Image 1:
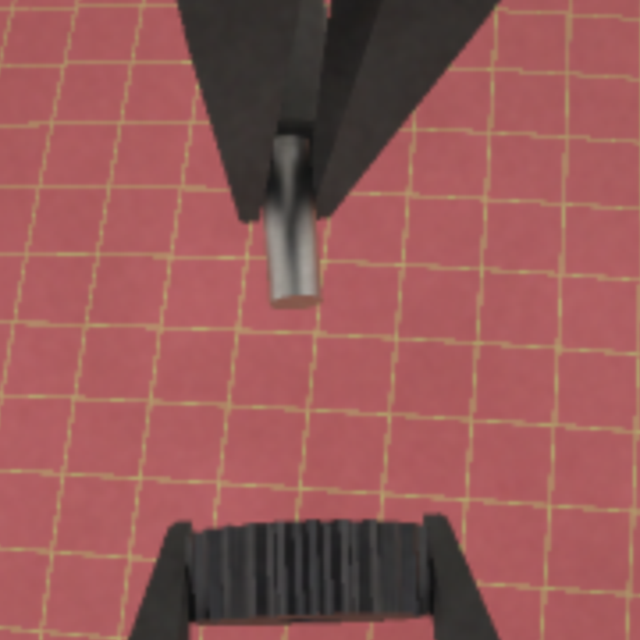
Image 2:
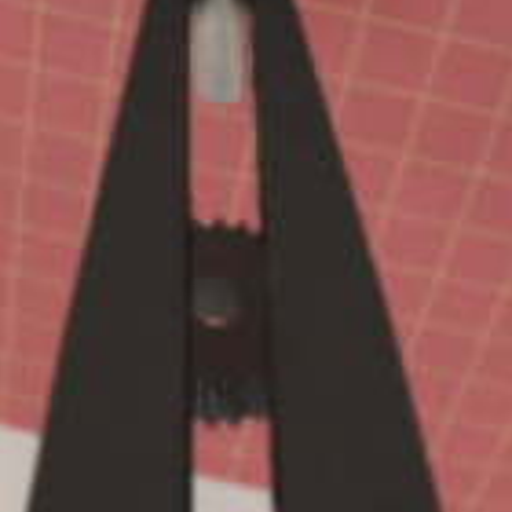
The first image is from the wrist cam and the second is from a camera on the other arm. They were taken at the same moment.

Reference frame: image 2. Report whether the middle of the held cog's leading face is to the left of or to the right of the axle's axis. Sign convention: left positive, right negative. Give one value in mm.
1

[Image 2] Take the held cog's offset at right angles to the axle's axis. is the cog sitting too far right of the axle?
no

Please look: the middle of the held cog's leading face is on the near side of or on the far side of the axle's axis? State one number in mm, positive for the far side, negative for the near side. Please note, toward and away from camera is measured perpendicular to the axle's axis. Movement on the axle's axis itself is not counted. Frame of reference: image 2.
-10

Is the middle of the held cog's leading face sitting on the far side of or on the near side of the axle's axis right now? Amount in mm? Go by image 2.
Near side, 10 mm
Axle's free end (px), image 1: (296, 302)
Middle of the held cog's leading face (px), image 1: (308, 533)
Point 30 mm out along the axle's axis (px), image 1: (315, 549)
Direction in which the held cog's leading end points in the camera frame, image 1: [-0.03, -1.00, 0.08]
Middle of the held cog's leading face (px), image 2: (216, 300)
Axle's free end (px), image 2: (221, 83)
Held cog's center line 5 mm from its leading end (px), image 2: (215, 322)
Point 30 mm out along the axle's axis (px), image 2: (226, 244)
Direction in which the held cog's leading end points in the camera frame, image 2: [0.03, -0.77, -0.64]
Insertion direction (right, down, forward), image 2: [-0.02, -0.77, -0.64]
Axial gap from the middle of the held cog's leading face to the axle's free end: 29 mm
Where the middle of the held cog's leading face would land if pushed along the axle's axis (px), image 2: (210, 145)
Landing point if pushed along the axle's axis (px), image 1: (289, 280)

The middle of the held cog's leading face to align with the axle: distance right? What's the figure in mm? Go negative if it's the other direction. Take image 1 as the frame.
1
